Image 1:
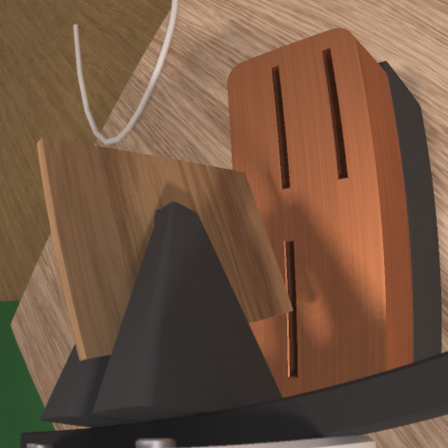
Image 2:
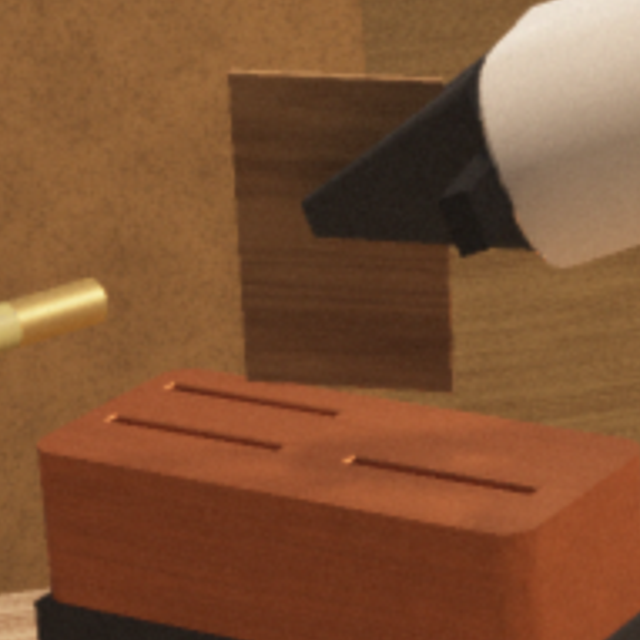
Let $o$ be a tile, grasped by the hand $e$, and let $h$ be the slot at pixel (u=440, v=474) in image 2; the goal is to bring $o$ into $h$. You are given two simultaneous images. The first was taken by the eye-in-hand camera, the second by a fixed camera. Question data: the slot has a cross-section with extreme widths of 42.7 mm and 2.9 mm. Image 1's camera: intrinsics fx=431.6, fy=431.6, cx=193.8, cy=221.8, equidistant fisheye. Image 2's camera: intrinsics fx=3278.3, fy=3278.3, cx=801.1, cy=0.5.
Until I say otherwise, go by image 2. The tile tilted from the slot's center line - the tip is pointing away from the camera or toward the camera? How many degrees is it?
away, 2°
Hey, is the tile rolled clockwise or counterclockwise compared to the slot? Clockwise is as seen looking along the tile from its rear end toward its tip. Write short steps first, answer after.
Across its tip, its midline runs from (248, 379) to (453, 391)
Matched to the slot, that would run from (263, 367) to (440, 404)
So it's rolled about 18° counterclockwise
Answer: counterclockwise
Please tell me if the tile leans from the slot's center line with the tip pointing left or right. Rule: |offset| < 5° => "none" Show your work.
Tip at (350, 385)
50 mm back along its center line: (338, 146)
If it were straight, that would be at (333, 143)
The difference has a component of 5.4 px right
At about 5.22 px/mm, that's 5.4 / 5.22 = 1.0 mm
Its rear end leans asin(1.0 / 50) = 1° that way, so its tip points left
Answer: none
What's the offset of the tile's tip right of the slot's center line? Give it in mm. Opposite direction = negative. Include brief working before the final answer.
Tip at (350, 385), slot at (440, 474)
Gap along the axis ≈ 15.1 mm
Pushed straight in, it lands at (355, 457)
Its miss has a component of 83.6 px left
Scale that way ≈ 5.12 px/mm
Offset = 83.6 / 5.12 = 16.3 mm
Answer: -16.3
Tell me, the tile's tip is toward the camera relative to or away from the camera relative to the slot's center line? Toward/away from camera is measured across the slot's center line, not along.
away
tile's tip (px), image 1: (266, 240)
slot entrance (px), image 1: (291, 309)
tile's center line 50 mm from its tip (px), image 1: (120, 241)
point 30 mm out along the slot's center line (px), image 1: (233, 320)
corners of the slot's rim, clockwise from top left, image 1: (284, 241), (292, 240), (296, 377), (288, 376)
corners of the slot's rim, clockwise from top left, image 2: (345, 461), (354, 456), (537, 488), (530, 493)
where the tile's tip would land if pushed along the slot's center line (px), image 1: (292, 242)
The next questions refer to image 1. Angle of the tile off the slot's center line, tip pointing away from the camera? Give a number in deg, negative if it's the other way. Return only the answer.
-1
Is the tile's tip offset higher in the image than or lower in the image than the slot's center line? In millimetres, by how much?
higher, 20.9 mm
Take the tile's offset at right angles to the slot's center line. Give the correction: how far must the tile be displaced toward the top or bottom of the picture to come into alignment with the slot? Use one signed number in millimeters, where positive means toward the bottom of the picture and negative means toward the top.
+20.9 mm
